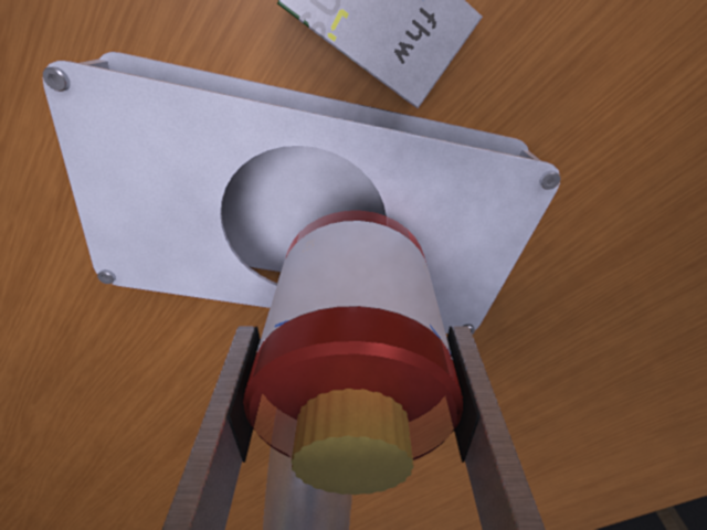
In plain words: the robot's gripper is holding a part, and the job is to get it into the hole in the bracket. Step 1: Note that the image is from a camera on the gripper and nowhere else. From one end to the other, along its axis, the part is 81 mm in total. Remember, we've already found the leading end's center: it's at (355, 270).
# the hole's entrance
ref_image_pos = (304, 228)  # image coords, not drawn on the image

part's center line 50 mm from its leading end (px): (353, 364)
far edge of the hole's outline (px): (301, 291)
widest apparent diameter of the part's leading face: 130 px
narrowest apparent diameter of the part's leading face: 104 px
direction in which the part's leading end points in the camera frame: [0.01, -0.58, 0.82]
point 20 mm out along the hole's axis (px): (298, 256)
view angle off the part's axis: 37°
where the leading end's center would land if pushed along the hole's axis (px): (355, 268)
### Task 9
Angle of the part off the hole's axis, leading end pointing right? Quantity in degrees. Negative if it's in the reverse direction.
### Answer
+1
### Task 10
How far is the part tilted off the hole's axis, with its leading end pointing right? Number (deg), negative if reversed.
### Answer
+1
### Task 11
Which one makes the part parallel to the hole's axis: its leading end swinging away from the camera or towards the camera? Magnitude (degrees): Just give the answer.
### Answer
0°
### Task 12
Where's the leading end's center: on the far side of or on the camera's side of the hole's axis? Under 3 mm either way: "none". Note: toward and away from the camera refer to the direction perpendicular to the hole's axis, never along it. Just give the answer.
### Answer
far side
